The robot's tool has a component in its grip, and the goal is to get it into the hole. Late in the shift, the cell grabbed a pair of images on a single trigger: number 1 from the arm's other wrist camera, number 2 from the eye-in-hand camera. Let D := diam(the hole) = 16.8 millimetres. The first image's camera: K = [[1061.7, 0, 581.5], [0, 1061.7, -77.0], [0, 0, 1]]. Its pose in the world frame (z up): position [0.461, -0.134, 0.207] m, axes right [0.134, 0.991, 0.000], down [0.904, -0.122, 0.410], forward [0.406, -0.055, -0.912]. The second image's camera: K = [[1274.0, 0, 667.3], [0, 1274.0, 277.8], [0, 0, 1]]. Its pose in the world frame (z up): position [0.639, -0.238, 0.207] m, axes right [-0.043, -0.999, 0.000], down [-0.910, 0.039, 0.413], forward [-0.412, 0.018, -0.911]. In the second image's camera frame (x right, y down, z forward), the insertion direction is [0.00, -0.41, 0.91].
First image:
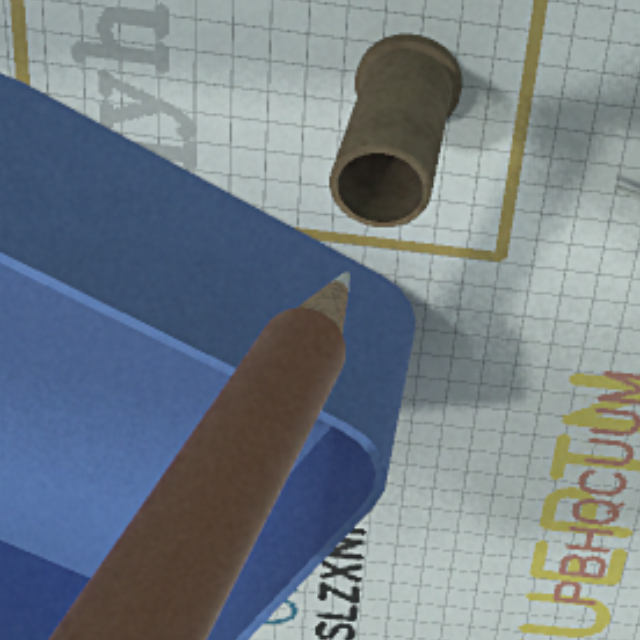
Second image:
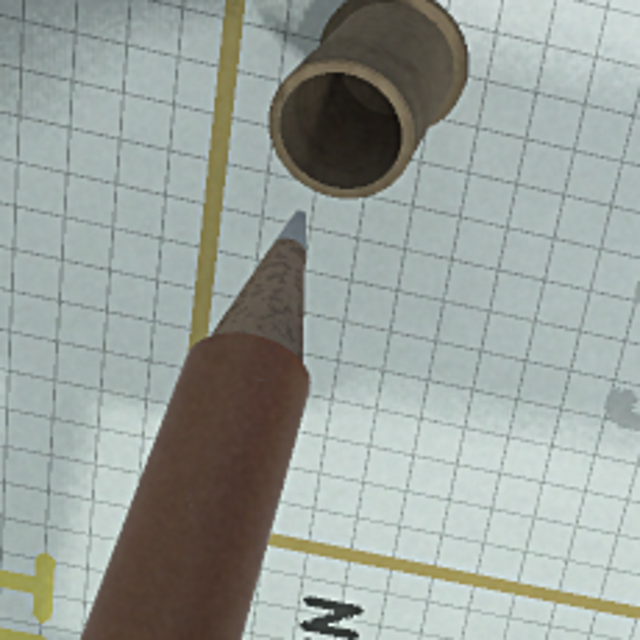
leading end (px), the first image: [346, 275]
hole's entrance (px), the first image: [380, 188]
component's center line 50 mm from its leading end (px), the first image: [246, 443]
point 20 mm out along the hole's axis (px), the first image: [360, 259]
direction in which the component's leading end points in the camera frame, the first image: [0.03, -0.09, 1.00]
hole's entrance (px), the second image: [341, 131]
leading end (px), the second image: [300, 214]
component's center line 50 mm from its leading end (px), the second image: [184, 571]
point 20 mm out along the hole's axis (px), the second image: [303, 181]
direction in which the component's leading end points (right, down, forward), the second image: [0.00, -0.69, 0.73]
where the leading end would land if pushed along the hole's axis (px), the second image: [349, 145]
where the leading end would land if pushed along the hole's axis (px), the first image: [373, 180]

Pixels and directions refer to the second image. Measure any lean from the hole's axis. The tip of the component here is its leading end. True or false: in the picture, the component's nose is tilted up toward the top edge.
True

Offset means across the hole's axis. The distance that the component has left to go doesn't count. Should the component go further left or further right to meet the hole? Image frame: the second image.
left

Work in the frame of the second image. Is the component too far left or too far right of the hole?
right

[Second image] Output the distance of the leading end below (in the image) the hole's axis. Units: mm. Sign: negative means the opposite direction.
2

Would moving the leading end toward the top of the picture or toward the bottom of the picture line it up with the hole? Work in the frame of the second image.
up
